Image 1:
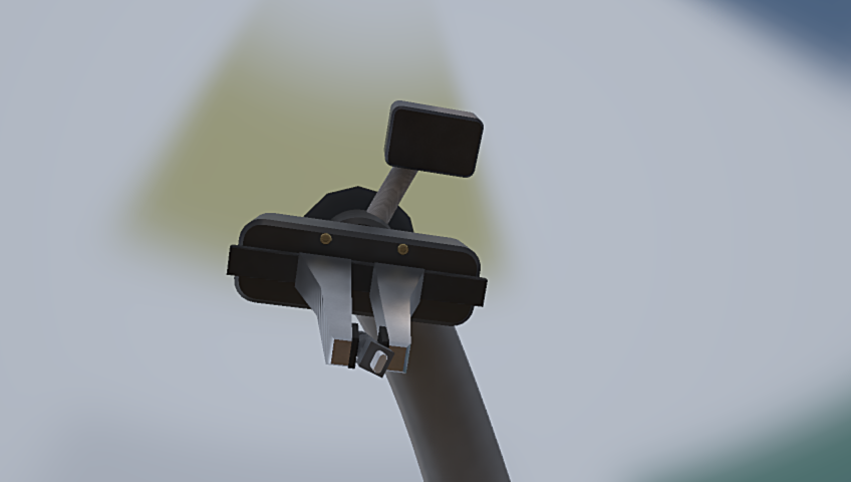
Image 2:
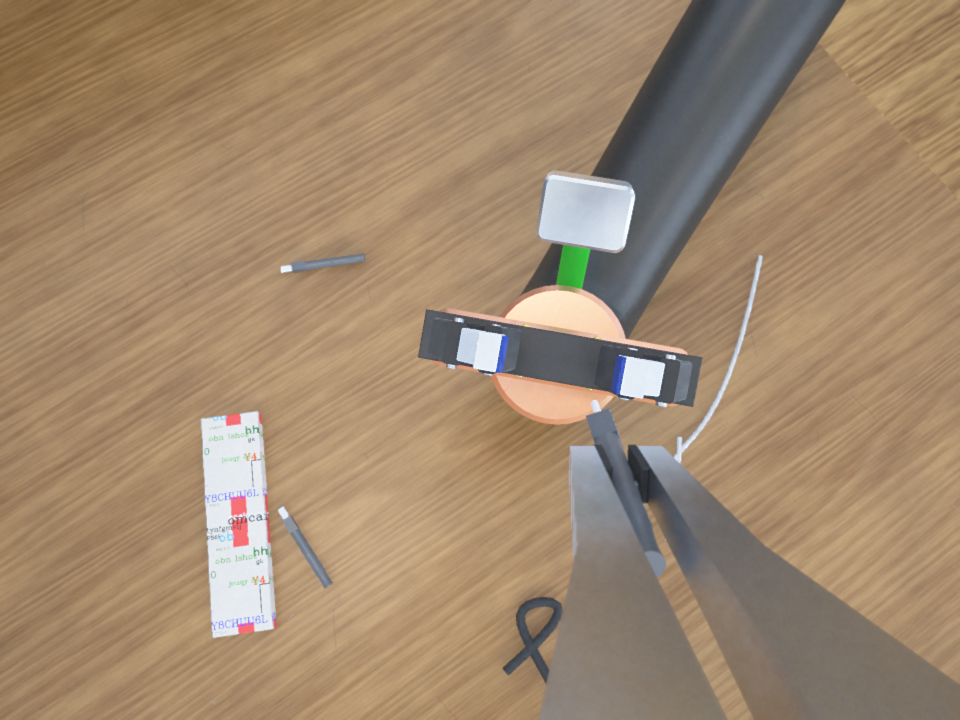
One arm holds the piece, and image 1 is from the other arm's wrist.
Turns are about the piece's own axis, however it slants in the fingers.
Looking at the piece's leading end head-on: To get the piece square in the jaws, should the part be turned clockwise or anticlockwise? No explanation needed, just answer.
Anticlockwise

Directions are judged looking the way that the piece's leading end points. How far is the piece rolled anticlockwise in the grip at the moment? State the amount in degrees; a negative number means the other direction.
20
